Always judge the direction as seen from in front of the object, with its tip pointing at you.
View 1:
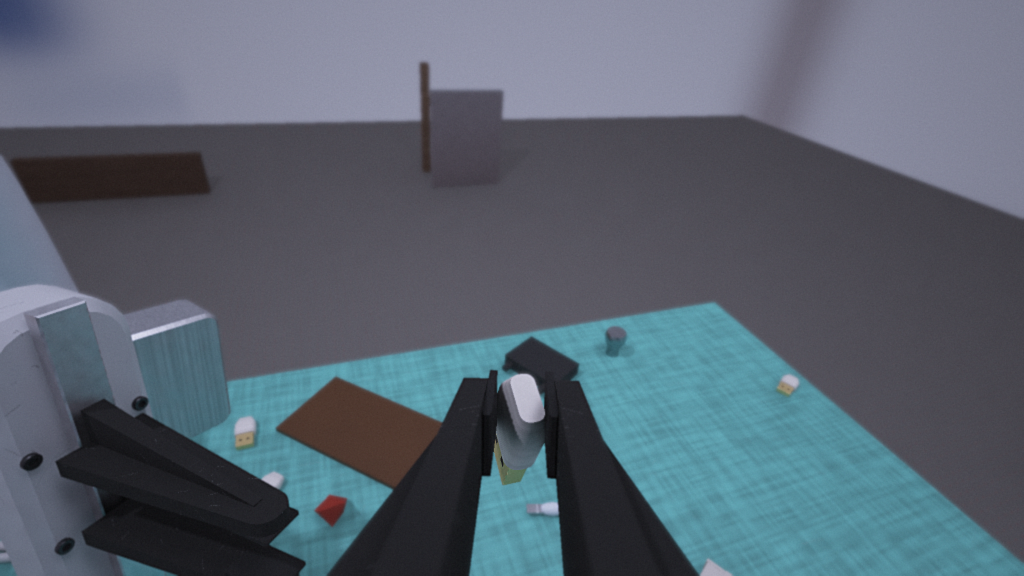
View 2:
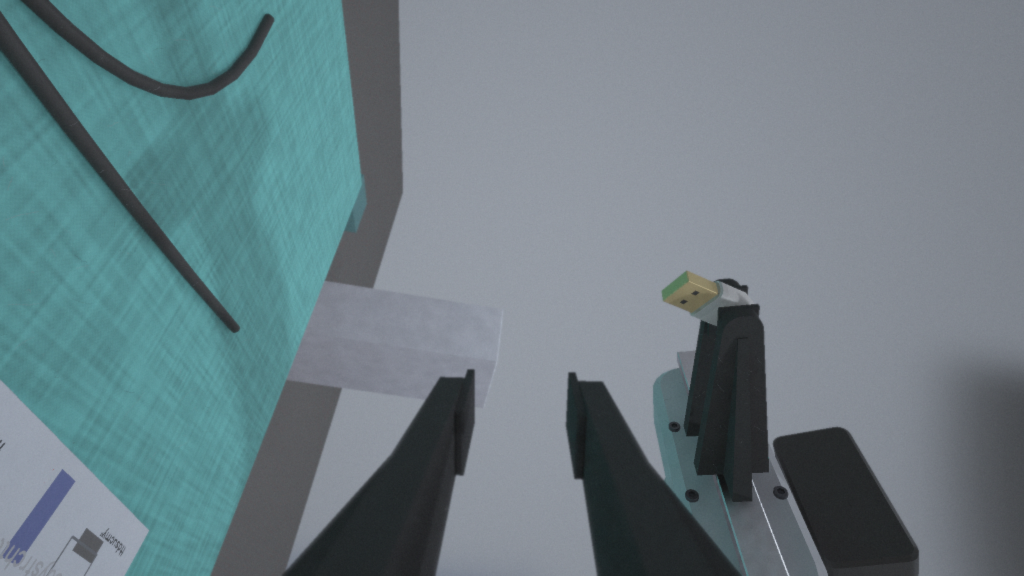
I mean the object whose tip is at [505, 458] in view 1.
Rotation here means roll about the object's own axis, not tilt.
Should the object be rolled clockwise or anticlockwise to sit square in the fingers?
anticlockwise
